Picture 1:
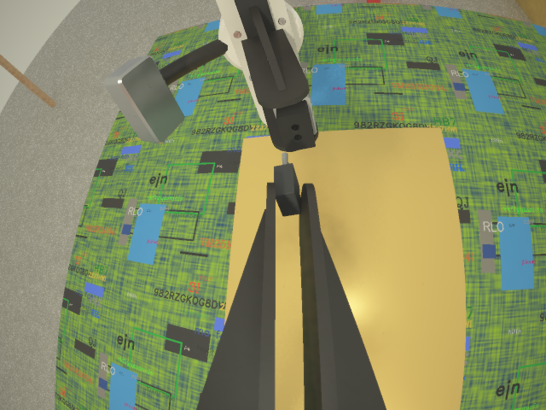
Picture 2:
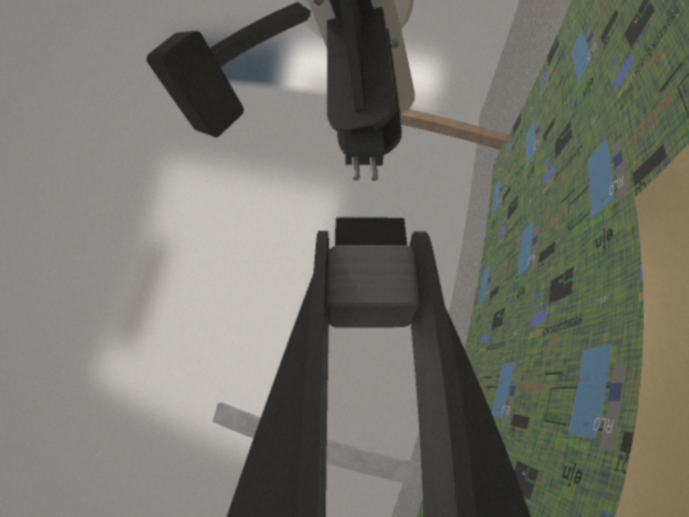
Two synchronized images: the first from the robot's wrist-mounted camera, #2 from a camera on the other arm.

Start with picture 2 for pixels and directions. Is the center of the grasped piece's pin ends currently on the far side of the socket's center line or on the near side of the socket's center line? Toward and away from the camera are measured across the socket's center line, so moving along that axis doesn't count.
Near side
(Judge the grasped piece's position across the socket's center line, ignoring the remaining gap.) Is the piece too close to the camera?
Yes.
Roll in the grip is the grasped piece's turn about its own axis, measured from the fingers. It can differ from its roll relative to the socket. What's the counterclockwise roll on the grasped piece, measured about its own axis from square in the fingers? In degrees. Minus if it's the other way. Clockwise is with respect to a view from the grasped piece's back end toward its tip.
+16.6
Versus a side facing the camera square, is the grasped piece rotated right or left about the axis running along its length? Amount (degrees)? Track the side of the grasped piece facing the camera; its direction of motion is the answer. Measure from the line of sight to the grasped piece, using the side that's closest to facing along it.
4.5 deg right
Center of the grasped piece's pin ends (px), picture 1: [286, 159]
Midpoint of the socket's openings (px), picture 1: [296, 133]
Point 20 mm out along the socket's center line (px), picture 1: [299, 169]
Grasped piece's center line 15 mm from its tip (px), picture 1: [287, 192]
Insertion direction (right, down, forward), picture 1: [0.01, -0.79, 0.62]
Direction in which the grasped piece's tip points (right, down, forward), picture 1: [0.00, -0.79, 0.62]
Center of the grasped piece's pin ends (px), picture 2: [365, 178]
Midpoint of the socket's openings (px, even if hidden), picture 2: [369, 231]
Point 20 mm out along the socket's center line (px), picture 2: [366, 175]
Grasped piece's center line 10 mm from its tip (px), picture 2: [364, 153]
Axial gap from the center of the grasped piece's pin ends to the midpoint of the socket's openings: 14.7 mm
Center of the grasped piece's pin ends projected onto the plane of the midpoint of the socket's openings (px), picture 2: [367, 221]
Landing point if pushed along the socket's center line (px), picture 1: [285, 134]
